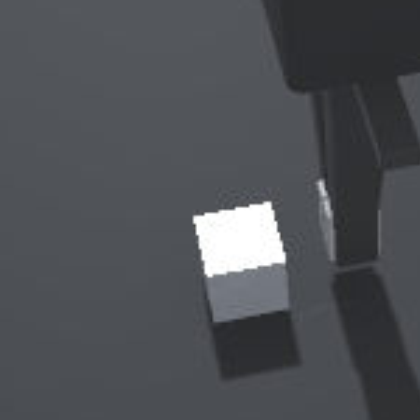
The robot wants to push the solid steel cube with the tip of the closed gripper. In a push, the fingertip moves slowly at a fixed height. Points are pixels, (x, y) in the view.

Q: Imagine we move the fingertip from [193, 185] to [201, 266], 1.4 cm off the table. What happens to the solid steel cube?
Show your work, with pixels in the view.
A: In the view, it goes mostly down.
The center of mass is at [242, 262]. Projected to the push's height, it's at [241, 257].
The push's line passes left of the center of mass.
Pushing down, left of the center of mass, turns it counterclockwise.
Answer: It slides, and turns counterclockwise by about 55° (seen from above).
